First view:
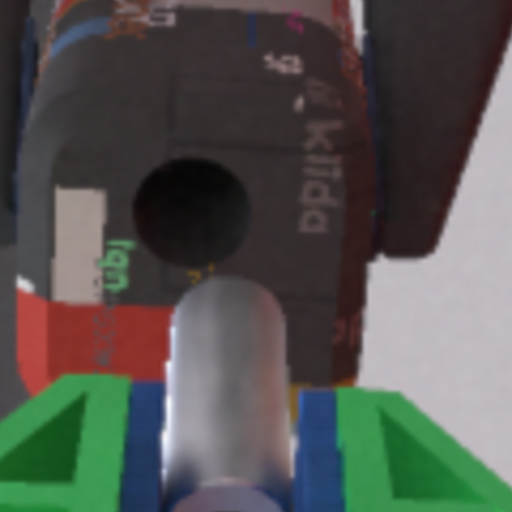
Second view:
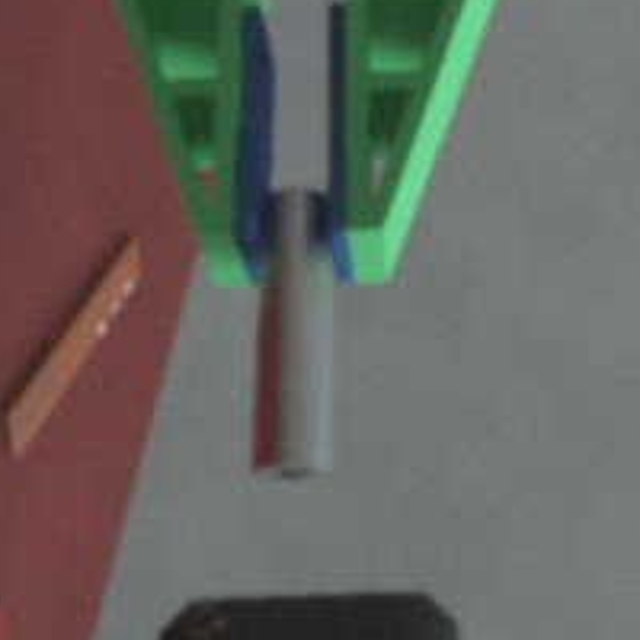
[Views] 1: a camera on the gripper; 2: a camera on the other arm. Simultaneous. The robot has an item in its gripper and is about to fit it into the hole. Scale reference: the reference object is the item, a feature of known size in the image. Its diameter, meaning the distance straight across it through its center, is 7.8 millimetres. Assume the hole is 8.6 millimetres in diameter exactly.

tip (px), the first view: [228, 328]
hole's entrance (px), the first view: [192, 213]
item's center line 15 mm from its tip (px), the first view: [228, 428]
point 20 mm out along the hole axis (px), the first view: [186, 329]
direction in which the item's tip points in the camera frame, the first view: [-0.11, -0.45, 0.88]
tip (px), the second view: [291, 474]
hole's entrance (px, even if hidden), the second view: [316, 601]
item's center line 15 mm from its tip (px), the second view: [294, 323]
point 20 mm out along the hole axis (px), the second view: [318, 376]
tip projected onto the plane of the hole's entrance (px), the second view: [288, 607]
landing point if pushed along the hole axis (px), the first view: [229, 262]
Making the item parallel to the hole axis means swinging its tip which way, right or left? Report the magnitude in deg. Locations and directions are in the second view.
0°
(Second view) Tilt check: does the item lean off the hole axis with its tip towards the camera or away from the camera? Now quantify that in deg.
0°
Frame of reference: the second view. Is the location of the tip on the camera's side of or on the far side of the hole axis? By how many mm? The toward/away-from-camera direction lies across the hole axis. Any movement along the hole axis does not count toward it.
3.9 mm to the far side
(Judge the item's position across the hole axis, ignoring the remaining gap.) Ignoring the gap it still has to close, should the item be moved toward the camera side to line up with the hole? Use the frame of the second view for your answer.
Yes
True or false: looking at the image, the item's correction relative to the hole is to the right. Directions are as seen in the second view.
True
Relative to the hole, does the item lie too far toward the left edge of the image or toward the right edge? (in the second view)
It lies too far toward the left edge.
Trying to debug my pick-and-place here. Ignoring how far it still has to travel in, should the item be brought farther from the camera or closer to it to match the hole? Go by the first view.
Closer
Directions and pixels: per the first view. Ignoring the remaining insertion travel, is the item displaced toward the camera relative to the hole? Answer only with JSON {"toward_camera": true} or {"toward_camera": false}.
{"toward_camera": false}
